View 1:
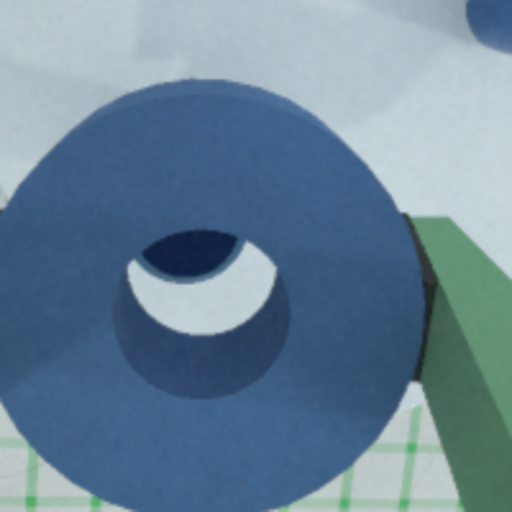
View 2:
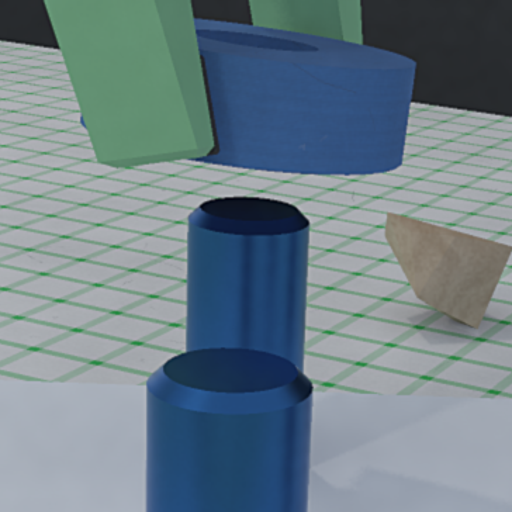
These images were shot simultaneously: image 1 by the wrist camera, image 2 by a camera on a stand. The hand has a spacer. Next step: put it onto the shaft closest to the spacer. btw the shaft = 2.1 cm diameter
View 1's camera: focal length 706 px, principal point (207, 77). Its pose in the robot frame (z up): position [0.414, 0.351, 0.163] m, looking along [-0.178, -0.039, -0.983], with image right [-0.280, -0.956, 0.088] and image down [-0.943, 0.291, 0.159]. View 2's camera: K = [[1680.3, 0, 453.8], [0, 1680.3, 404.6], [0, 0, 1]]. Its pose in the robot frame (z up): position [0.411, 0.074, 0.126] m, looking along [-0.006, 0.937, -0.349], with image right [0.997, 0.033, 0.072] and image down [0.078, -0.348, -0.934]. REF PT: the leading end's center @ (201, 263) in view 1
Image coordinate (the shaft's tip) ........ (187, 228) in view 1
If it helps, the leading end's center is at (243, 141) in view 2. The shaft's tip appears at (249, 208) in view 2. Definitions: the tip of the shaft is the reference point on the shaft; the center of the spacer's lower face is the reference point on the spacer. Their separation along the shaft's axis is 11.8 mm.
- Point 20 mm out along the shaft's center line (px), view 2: (252, 92)
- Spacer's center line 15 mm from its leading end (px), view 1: (201, 308)
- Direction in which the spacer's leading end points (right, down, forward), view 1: [-0.01, -0.11, 0.99]
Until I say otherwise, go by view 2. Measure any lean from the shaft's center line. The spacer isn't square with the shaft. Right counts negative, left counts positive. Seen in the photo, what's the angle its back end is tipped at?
-5°
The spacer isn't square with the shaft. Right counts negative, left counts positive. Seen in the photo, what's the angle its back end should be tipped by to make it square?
5°
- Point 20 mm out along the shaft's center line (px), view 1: (196, 284)
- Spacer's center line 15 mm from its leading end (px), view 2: (253, 52)
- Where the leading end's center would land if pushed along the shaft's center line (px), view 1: (196, 233)
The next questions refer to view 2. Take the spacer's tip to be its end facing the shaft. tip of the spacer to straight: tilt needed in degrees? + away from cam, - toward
+3°
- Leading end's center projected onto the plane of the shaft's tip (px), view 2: (241, 209)
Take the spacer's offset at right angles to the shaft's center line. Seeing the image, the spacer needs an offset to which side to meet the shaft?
The right
